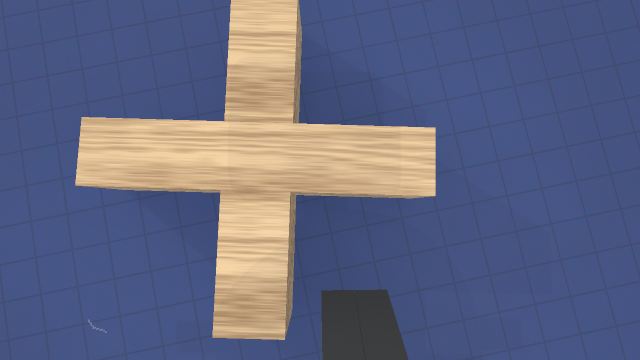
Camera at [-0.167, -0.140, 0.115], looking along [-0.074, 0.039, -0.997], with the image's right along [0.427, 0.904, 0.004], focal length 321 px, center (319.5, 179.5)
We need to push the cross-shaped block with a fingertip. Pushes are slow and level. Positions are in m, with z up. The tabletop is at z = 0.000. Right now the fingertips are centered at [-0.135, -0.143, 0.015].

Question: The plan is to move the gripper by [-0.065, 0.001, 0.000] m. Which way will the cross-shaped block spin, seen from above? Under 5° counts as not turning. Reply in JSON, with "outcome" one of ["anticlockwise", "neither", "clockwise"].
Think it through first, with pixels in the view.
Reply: The push goes from [352, 307] to [268, 116].
In the view, it goes mostly up.
The center of mass is at [264, 162].
The push's line passes right of the center of mass.
Pushing up, right of the center of mass, turns it counterclockwise.
Answer: {"outcome": "anticlockwise"}
